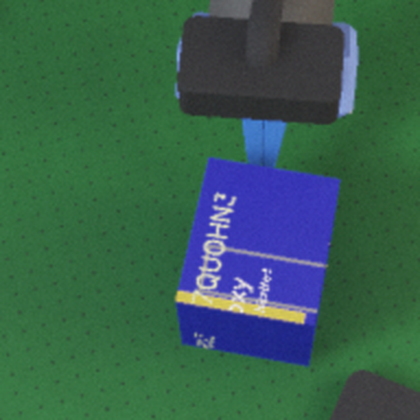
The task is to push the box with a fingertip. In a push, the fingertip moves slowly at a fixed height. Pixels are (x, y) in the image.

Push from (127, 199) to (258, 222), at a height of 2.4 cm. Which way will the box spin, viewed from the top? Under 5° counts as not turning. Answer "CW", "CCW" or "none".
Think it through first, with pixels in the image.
In the image, it goes mostly right.
The center of mass is at (259, 263). Projected to the push's height, it's at (259, 268).
The push's line passes above the center of mass.
Pushing right, above the center of mass, turns it clockwise.
Answer: CW
